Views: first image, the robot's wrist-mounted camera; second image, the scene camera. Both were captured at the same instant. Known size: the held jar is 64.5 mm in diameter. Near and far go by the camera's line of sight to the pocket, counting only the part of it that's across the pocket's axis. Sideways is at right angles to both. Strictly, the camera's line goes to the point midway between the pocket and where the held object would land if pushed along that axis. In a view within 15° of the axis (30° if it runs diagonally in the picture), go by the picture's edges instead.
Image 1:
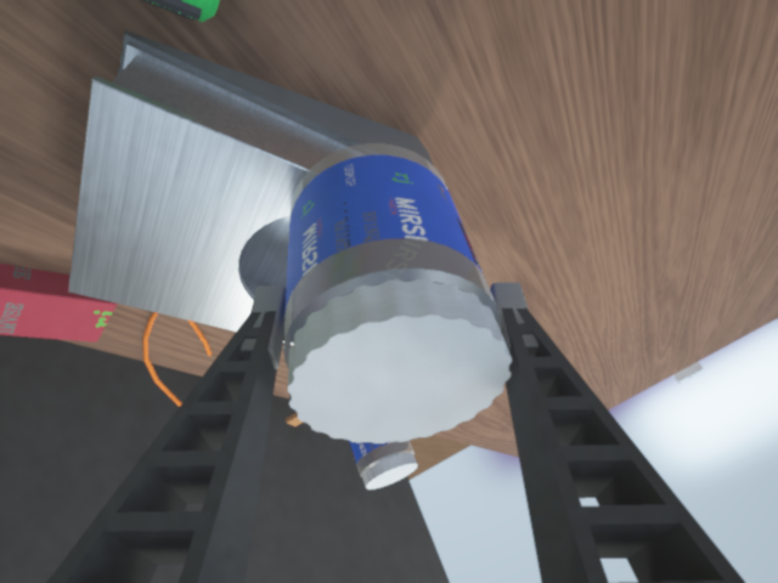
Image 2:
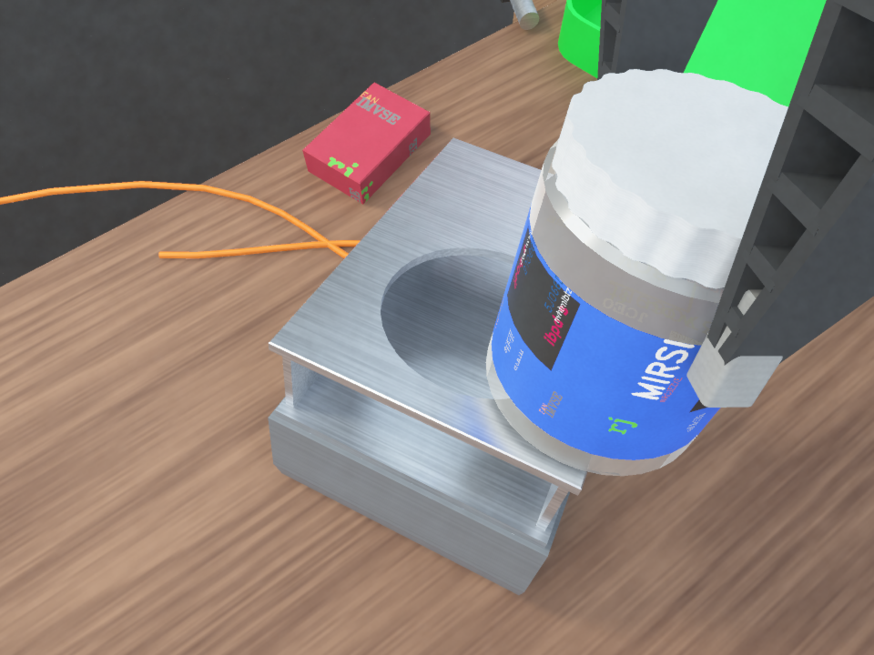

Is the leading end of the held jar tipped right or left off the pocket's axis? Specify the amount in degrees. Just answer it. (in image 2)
0°
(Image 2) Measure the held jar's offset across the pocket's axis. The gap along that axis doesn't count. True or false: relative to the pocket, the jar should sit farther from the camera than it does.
True
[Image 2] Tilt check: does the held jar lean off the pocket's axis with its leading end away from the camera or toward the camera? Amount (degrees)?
Away, 1°
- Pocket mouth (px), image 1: (314, 274)
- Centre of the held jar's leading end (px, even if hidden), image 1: (371, 215)
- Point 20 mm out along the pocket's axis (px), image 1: (314, 306)
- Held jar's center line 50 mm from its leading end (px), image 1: (386, 304)
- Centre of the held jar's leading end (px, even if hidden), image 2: (590, 382)
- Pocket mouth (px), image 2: (482, 315)
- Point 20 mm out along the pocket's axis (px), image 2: (494, 270)
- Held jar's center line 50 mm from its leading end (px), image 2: (653, 260)
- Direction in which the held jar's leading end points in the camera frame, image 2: [-0.12, 0.66, 0.74]
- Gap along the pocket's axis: 0.5 mm
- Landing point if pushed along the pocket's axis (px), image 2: (589, 383)
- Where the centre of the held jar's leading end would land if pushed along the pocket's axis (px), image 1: (371, 215)
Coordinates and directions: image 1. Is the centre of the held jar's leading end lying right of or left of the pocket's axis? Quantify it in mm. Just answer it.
Right, 25.9 mm
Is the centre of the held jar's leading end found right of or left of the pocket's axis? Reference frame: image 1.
Right
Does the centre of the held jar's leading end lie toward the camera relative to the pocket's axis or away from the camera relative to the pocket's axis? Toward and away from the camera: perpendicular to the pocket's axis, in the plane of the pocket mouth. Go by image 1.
Toward
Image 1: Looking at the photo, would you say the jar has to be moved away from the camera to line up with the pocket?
Yes
